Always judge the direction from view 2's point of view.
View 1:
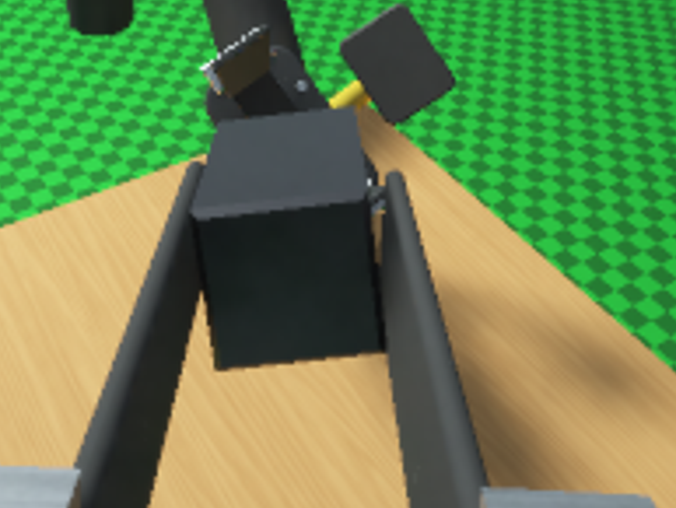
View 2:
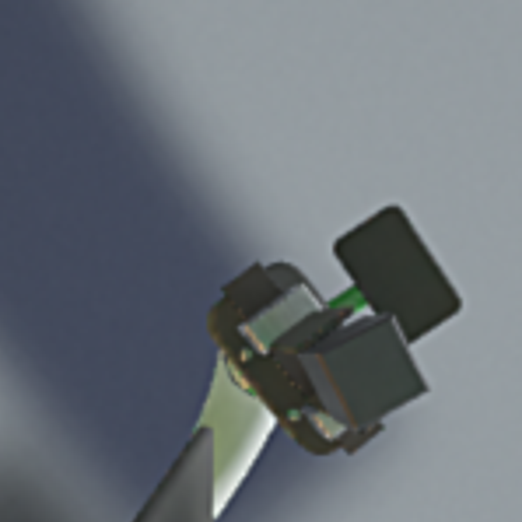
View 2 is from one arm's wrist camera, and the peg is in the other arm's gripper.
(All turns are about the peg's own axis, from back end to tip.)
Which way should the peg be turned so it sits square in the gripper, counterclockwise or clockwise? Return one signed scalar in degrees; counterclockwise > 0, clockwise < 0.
10
